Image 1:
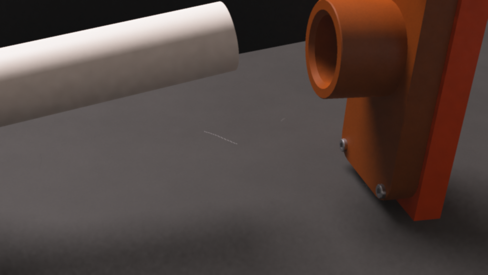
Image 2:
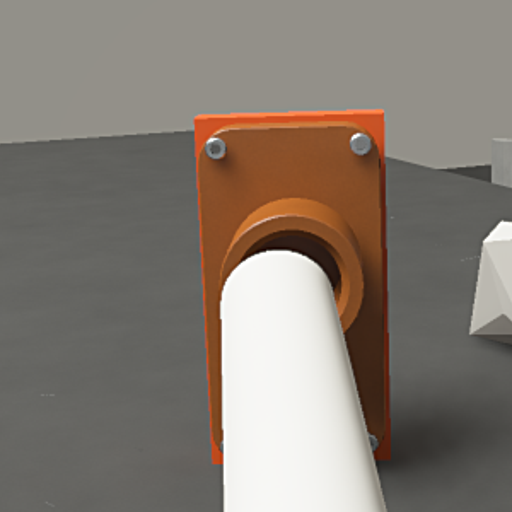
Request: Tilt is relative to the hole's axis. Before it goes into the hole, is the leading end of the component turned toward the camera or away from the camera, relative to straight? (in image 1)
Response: away

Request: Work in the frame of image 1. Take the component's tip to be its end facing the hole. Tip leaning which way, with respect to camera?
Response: Away from the camera.

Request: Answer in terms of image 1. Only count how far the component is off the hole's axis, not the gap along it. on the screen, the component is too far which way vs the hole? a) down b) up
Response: b

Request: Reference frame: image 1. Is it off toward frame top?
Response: Yes

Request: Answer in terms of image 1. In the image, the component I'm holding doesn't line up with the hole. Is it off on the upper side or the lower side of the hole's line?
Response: upper

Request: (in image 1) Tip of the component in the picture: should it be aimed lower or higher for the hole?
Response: lower

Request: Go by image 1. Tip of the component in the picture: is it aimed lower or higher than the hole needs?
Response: higher

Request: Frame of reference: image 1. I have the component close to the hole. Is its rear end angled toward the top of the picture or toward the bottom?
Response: Bottom
